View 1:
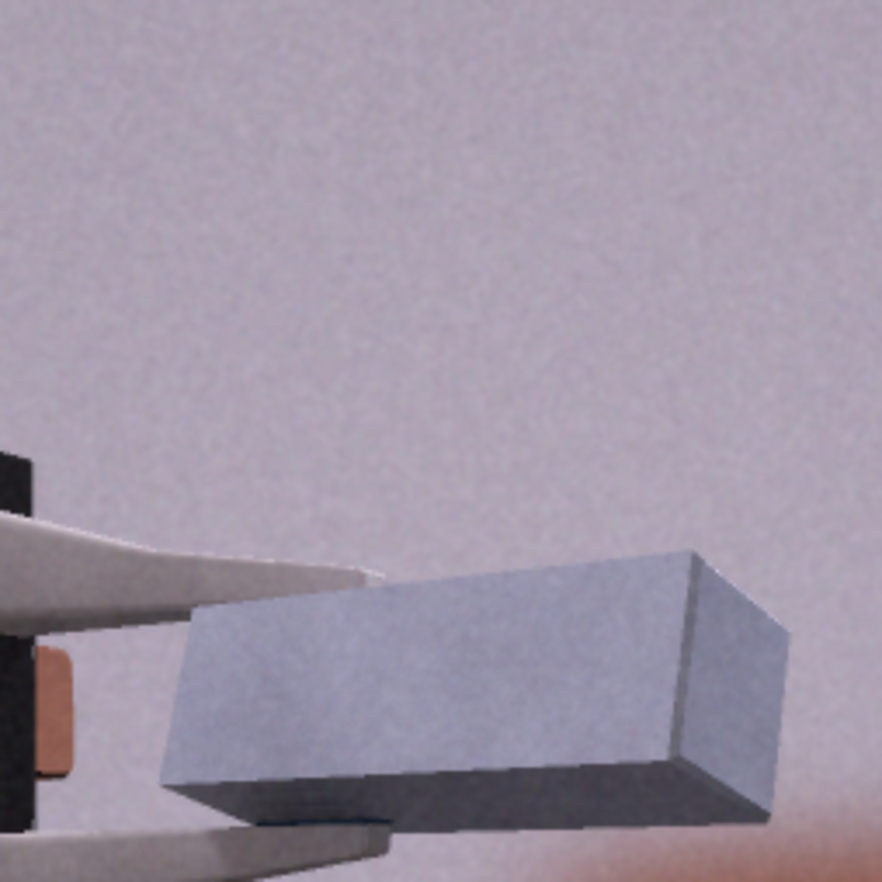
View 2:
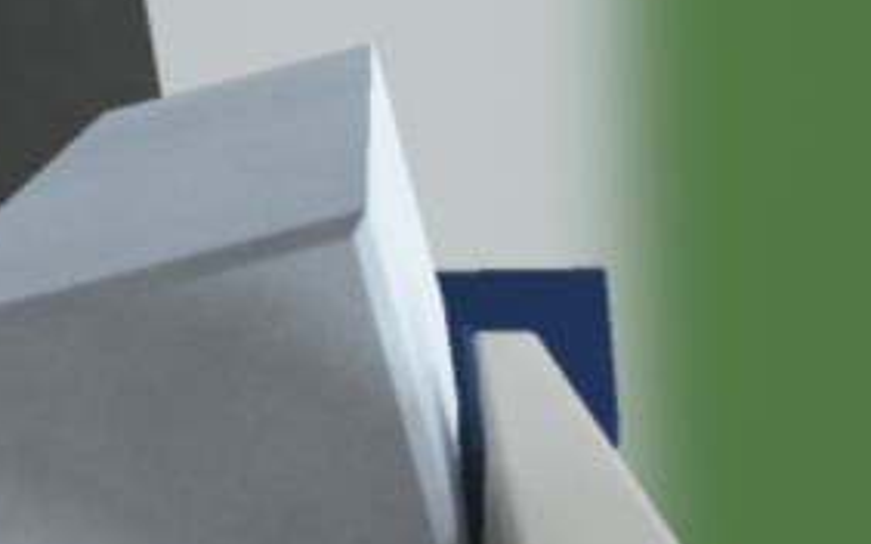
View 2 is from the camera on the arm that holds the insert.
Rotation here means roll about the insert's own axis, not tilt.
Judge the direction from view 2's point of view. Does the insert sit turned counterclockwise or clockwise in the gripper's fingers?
counterclockwise
